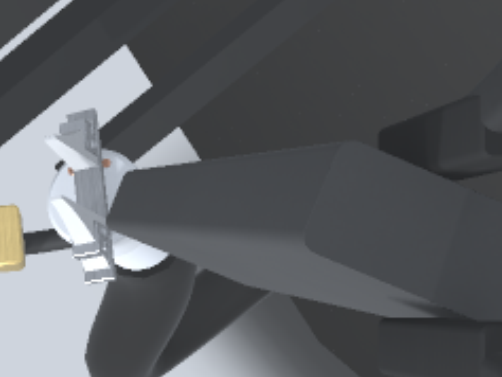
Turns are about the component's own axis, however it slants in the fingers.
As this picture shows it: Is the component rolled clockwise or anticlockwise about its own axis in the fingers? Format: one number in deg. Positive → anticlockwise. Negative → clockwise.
-21.5

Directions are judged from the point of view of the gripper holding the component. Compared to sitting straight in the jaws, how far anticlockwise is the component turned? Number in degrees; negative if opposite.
-21.5
